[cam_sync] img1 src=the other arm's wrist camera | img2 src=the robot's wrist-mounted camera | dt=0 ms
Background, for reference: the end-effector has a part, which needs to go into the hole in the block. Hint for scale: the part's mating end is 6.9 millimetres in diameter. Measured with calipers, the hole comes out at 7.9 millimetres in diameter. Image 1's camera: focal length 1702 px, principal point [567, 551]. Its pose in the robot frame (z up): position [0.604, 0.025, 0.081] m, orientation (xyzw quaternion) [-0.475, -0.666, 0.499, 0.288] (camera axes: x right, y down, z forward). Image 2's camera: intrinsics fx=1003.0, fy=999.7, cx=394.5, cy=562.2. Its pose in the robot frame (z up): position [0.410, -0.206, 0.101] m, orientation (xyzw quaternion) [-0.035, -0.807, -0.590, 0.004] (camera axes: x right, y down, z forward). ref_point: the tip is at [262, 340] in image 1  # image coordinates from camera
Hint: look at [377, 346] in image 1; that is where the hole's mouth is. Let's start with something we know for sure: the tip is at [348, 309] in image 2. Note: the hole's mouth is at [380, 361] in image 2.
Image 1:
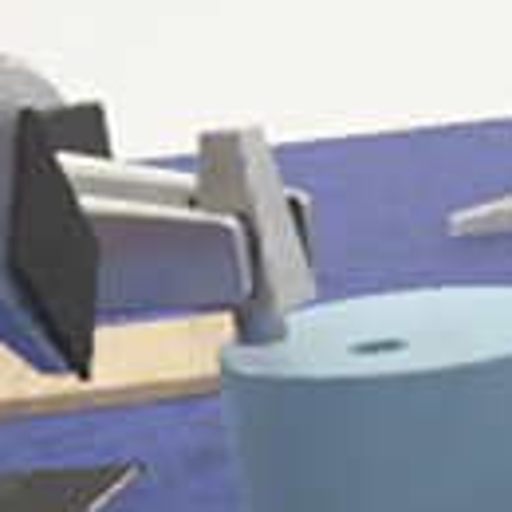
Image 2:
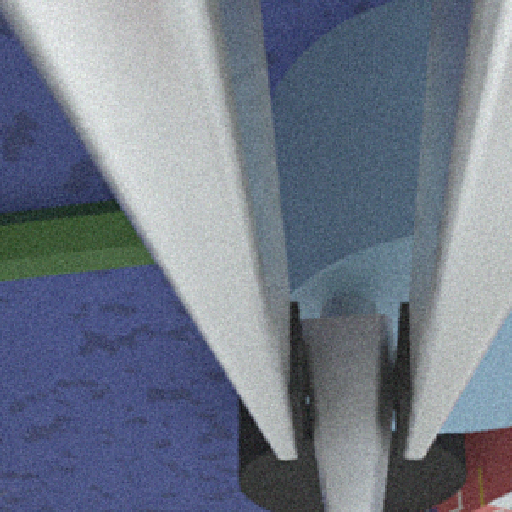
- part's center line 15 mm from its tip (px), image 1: [245, 226]
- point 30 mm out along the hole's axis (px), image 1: [347, 110]
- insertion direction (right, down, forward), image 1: [0.09, 0.94, 0.34]
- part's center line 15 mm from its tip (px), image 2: [351, 423]
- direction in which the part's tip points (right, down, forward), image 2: [-0.03, -0.96, 0.29]
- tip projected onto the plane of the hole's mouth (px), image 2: [348, 298]
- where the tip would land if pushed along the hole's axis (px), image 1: [264, 351]
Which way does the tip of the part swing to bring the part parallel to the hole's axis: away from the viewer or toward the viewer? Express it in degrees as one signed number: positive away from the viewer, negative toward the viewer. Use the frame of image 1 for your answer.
-1
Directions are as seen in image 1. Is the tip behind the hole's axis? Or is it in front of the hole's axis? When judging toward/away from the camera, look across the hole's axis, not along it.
behind
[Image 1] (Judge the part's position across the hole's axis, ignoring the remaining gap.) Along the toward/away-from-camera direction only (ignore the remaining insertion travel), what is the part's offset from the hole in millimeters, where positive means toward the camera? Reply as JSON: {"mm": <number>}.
{"mm": -6.0}
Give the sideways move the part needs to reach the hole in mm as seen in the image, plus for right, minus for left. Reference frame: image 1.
+14.7 mm
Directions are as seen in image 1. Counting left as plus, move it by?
-14.7 mm
